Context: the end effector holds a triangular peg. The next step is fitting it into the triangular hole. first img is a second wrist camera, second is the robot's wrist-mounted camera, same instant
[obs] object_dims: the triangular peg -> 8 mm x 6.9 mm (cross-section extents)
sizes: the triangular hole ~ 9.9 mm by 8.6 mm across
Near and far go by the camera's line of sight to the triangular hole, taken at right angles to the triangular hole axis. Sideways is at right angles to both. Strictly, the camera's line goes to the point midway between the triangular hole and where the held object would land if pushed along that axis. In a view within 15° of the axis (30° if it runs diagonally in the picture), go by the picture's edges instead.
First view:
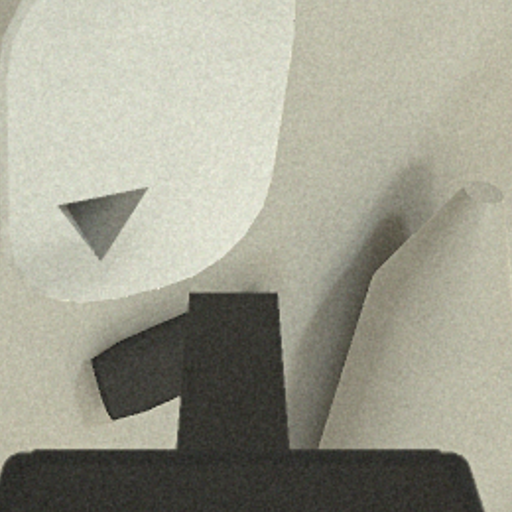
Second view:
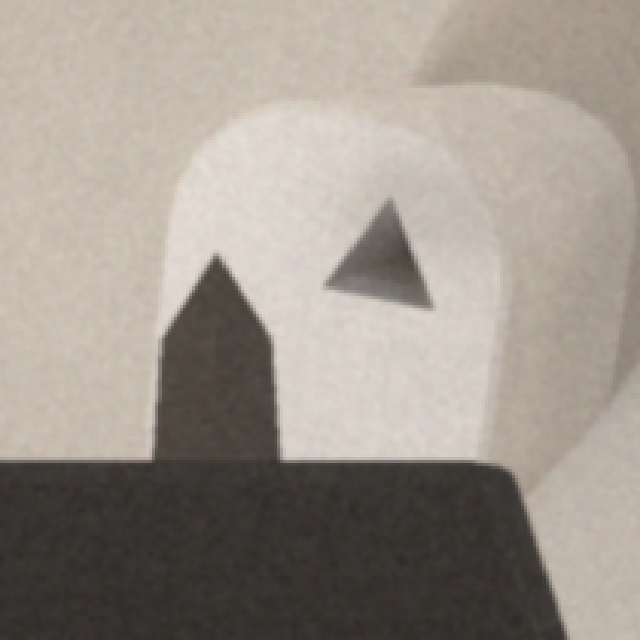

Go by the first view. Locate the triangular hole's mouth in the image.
(102, 218)

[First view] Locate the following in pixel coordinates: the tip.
(233, 315)

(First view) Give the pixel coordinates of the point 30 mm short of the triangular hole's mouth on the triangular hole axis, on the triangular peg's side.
(235, 423)

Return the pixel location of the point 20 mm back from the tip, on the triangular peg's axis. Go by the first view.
(233, 437)

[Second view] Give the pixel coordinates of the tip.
(216, 309)

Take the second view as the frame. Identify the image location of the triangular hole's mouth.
(382, 264)

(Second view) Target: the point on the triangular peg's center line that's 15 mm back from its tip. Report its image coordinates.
(217, 425)

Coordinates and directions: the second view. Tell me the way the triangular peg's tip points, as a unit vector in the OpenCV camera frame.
[0.00, -0.40, 0.92]

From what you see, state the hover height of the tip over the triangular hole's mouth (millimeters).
19 mm

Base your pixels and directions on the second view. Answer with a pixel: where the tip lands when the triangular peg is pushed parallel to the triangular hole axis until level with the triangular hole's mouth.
(322, 271)

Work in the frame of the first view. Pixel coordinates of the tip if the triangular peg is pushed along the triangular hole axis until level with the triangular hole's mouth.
(149, 197)

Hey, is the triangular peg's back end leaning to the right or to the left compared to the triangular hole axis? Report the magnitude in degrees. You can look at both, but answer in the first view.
Left, 16 degrees

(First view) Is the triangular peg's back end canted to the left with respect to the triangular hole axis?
Yes

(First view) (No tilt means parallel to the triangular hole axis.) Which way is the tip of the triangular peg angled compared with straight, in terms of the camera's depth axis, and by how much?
Away from the camera, 28°

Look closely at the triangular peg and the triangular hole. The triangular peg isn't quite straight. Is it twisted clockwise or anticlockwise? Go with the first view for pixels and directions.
anticlockwise

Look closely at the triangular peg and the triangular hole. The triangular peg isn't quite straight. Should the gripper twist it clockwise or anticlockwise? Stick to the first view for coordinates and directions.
clockwise

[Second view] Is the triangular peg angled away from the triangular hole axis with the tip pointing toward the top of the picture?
Yes

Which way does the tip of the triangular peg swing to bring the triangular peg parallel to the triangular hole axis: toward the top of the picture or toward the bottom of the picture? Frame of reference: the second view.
Down
